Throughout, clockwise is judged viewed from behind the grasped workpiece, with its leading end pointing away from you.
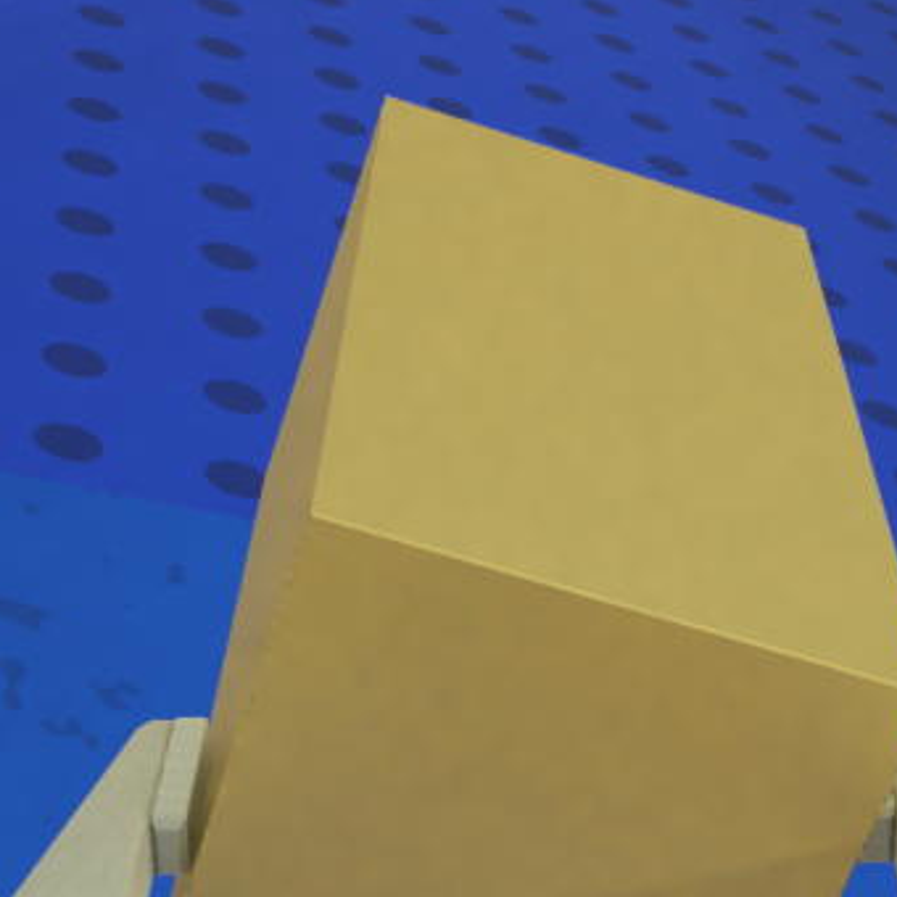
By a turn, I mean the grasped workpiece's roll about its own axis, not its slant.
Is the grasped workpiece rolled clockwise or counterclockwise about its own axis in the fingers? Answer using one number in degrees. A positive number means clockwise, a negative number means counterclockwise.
19
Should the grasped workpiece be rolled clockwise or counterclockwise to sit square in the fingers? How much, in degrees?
counterclockwise, 19°
